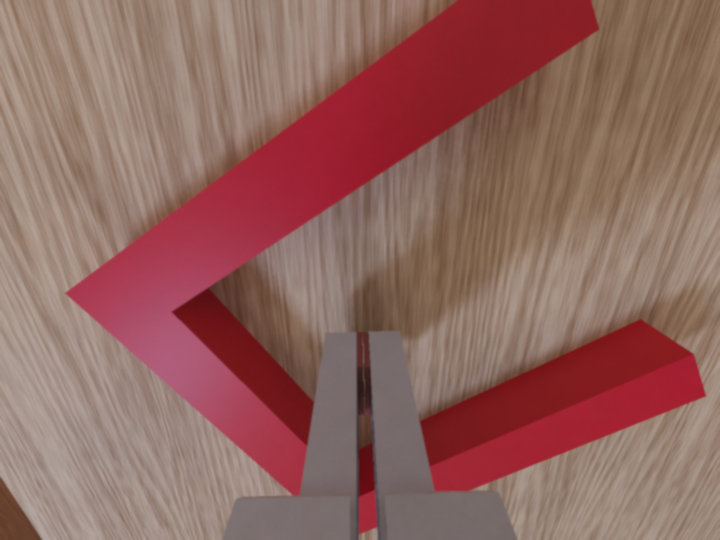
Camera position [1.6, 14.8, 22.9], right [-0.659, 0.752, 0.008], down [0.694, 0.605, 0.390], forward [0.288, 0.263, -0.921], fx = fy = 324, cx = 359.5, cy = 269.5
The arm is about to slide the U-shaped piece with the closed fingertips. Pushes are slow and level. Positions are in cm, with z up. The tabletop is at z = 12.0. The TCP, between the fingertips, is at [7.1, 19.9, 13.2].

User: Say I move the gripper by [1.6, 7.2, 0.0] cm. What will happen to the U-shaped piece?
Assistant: It slides along with almost no turn.
